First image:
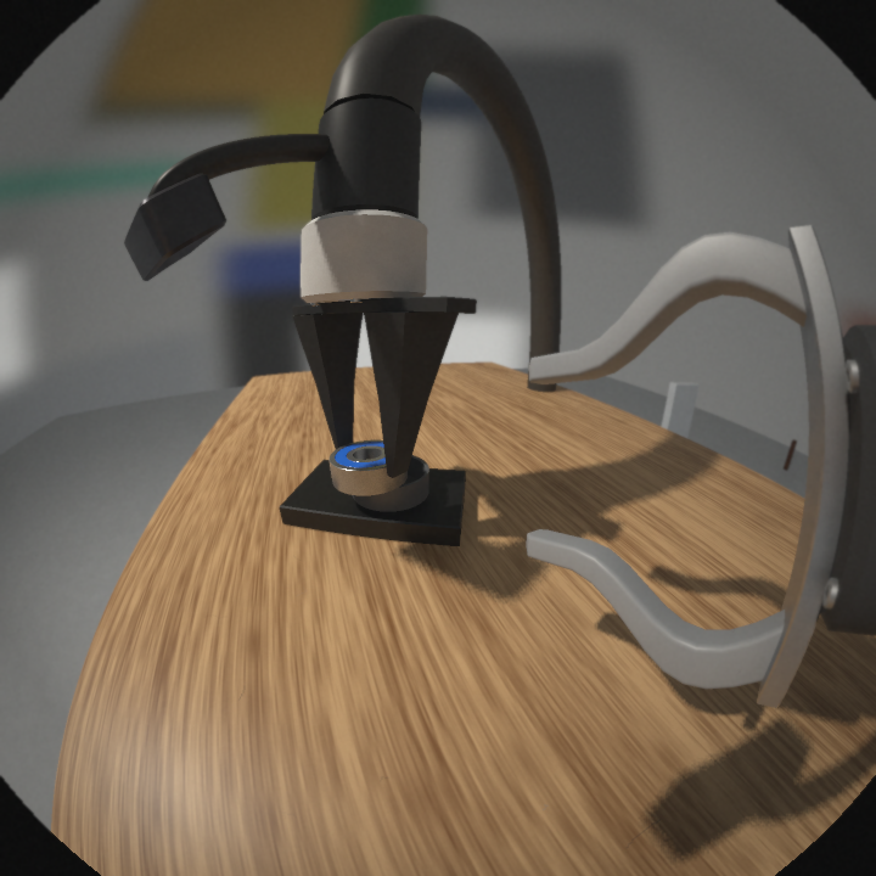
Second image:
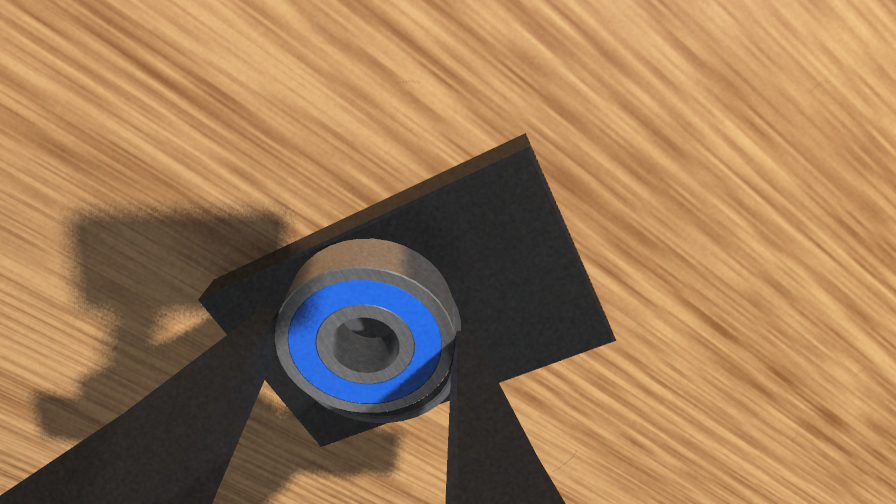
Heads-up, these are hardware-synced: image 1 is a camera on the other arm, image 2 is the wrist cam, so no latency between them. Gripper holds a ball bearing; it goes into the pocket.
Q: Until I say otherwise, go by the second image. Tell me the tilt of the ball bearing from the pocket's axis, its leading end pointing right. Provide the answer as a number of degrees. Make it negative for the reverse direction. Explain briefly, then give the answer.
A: Leading end at [371, 312]
10 mm back along its center line: [367, 335]
If it were straight, that would be at [365, 335]
The difference has a component of 1.7 px right
At about 4.16 px/mm, that's 1.7 / 4.16 = 0.4 mm
Its back end leans asin(0.4 / 10) = 2° that way, so its leading end points left
Answer: -2
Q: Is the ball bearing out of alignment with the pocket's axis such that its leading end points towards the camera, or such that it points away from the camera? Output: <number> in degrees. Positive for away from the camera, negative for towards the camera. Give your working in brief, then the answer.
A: Leading end at [371, 312]
10 mm back along its center line: [367, 335]
If it were straight, that would be at [365, 335]
The difference has a component of 0.6 px towards the camera
At about 3.32 px/mm, that's 0.6 / 3.32 = 0.2 mm
Its back end leans asin(0.2 / 10) = 1° that way, so its leading end points away from the camera
Answer: 1
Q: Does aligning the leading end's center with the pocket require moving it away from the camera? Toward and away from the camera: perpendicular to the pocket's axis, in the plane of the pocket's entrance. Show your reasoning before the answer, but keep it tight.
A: The second image: leading end at [371, 312], pocket at [374, 359]
The first image: leading end at [370, 476], pocket at [389, 468]
Let g be the gap along the axis, d the offset away from the second image's camera, and s the offset to the right in the second image
s ≈ -3.8 mm
In the second image it looks -11.5 mm out along the axis: 0.64 g + 0.77 d + 0.01 s = -11.5
In the first image it looks -11.1 mm across the axis (right is positive): 0.83 d - 0.56 s = -11.1
Solving: g = 1.3 mm, d = -15.9 mm
Answer: Yes
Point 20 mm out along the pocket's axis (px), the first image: [388, 436]
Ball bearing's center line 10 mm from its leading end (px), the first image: [368, 460]
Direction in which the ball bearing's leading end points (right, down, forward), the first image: [0.02, 0.94, 0.35]
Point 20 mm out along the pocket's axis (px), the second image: [363, 412]
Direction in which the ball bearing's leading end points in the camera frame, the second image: [-0.02, -0.46, 0.89]
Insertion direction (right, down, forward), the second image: [0.02, -0.47, 0.88]
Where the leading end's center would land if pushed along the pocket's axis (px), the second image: [372, 310]
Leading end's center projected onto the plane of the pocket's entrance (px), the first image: [370, 478]
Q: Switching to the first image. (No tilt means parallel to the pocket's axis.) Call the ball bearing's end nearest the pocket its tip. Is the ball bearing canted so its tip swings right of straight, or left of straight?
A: Right
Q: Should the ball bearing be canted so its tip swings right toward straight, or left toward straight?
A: Left
